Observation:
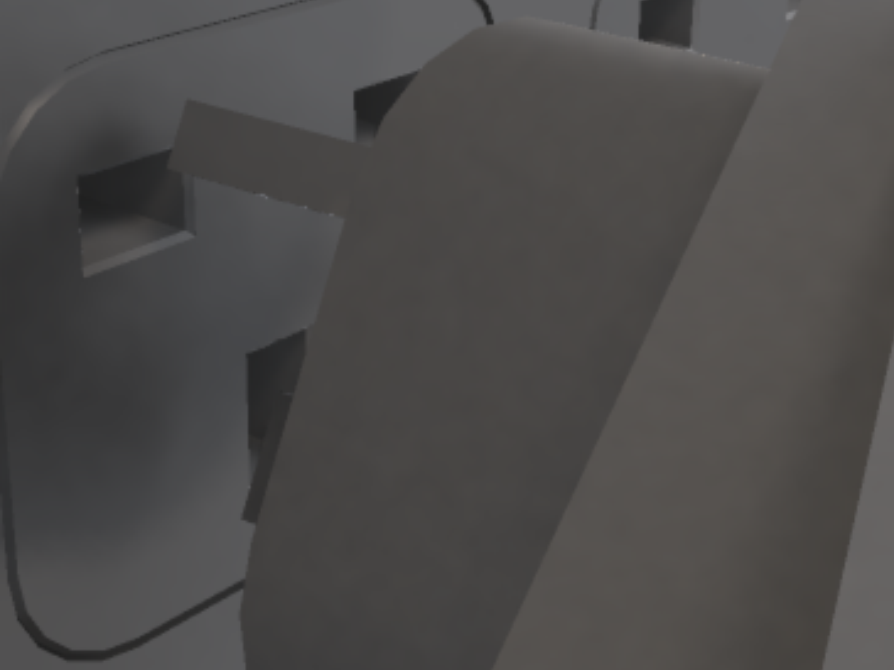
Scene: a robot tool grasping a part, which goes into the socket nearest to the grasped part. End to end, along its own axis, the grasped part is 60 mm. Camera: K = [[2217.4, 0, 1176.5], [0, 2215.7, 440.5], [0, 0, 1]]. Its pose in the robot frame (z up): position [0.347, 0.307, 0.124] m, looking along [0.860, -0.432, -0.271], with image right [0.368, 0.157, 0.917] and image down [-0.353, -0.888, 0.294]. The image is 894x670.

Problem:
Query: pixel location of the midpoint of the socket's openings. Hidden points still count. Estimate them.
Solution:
[280, 302]
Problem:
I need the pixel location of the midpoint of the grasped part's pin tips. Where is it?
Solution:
[313, 338]
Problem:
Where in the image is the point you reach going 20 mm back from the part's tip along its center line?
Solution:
[564, 418]
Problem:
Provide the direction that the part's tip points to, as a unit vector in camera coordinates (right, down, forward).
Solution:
[-0.88, -0.25, 0.41]
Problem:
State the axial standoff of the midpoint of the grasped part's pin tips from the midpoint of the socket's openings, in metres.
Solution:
0.005 m
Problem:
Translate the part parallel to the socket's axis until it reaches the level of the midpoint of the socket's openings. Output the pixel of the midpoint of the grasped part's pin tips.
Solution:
[245, 315]
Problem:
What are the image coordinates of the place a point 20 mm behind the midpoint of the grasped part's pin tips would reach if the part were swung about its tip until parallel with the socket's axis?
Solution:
[590, 434]
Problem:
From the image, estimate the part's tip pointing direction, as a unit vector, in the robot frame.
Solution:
[0.11, -0.10, -0.99]
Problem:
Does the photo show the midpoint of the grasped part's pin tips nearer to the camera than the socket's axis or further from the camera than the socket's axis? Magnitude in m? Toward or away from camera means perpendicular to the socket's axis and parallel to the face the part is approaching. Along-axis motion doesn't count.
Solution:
nearer, 0.003 m
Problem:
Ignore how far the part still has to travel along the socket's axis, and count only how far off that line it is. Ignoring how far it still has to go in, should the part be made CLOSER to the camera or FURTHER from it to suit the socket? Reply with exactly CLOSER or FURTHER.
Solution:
FURTHER
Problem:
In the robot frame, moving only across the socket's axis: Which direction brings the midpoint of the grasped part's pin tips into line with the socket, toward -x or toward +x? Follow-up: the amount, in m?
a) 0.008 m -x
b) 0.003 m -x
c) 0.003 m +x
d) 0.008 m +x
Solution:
c
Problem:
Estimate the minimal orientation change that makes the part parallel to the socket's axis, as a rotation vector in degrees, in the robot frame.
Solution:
[5, 7, 0]
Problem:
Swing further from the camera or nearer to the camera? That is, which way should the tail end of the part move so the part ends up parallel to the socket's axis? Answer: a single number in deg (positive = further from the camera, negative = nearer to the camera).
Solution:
8
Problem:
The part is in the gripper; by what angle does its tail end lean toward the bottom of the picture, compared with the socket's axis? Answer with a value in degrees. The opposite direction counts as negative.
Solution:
-1
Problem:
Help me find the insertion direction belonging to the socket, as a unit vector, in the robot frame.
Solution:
[0.00, 0.00, -1.00]
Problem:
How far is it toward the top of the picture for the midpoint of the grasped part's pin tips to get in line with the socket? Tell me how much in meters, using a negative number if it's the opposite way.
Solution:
0.001
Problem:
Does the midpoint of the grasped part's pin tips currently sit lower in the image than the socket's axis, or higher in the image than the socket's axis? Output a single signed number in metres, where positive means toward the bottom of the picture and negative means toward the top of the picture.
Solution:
0.001
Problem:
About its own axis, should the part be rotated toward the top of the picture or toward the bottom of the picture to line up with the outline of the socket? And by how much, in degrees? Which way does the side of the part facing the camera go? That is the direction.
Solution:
down, 27°
